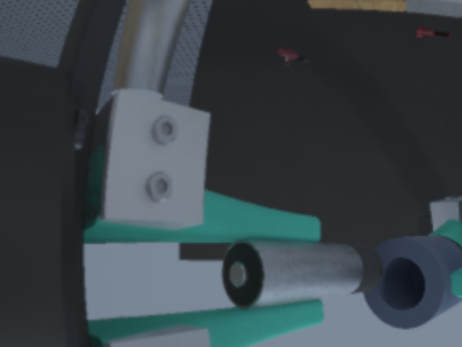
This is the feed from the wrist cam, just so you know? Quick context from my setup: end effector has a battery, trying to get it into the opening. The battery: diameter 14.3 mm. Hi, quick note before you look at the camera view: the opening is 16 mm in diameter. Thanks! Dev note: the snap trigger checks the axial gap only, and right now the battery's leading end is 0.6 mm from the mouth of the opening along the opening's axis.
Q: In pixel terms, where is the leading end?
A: [363, 268]
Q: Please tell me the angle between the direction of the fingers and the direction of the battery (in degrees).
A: 5
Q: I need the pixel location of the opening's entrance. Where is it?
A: [400, 284]
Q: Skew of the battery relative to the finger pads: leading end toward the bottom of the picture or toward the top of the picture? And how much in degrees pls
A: 0°
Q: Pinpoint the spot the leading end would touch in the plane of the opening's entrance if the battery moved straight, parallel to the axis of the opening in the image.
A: [364, 268]
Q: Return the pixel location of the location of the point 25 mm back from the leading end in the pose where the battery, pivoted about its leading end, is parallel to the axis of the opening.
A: [313, 278]
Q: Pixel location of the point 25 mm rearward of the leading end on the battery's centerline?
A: [313, 270]
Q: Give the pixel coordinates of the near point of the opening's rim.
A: [424, 278]
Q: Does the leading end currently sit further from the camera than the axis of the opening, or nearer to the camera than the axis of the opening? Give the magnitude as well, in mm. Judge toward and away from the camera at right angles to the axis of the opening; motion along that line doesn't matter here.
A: 11.0 mm further
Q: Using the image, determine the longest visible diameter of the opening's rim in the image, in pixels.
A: 54
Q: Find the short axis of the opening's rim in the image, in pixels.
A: 47
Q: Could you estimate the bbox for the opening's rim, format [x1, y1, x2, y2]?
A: [377, 257, 425, 310]
